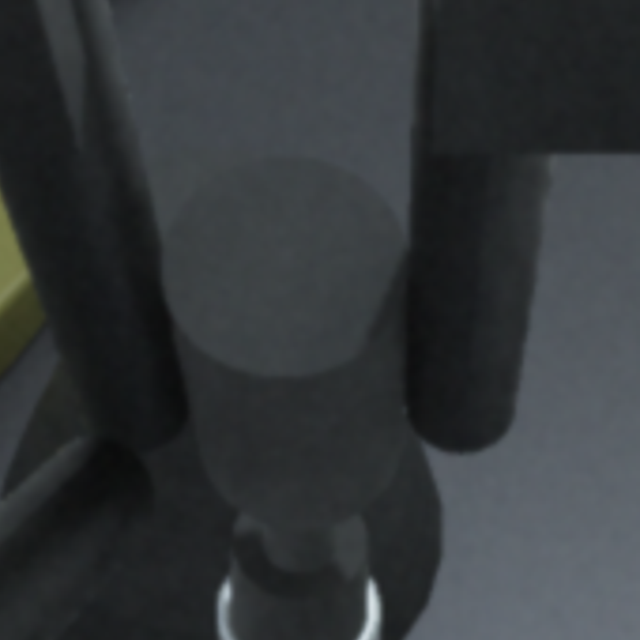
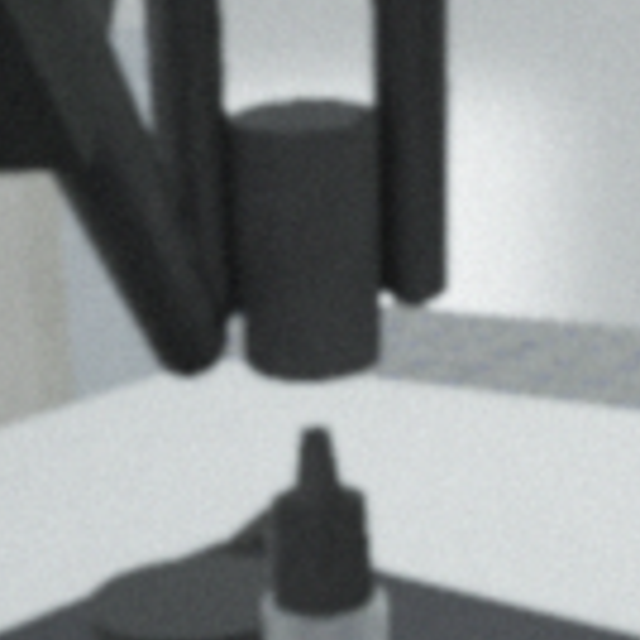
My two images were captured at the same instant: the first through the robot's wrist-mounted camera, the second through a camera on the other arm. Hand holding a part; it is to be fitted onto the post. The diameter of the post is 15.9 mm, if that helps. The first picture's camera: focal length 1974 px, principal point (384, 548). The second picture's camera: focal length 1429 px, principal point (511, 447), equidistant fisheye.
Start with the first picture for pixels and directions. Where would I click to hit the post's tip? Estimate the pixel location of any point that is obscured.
(300, 490)
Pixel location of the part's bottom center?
(302, 434)
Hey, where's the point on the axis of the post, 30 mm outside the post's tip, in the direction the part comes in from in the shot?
(301, 314)
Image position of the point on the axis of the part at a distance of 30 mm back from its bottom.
(287, 293)
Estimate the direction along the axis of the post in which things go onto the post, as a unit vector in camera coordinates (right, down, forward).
[-0.04, 0.49, 0.87]
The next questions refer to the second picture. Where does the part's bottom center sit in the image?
(313, 357)
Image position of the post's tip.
(315, 428)
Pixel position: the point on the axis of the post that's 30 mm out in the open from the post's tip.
(306, 219)
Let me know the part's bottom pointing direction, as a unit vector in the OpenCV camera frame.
[-0.01, 0.89, 0.45]
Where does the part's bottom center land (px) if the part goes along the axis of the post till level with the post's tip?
(316, 429)
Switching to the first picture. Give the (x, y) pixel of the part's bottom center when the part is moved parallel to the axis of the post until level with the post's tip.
(301, 490)
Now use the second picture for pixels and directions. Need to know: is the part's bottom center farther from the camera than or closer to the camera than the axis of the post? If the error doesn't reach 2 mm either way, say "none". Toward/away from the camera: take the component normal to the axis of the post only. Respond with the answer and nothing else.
none
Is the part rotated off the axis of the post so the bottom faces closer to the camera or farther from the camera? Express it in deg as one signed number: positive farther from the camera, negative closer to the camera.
10
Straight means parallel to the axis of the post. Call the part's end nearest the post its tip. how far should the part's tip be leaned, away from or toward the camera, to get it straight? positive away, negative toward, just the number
-10°
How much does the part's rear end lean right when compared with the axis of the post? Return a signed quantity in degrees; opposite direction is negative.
-1
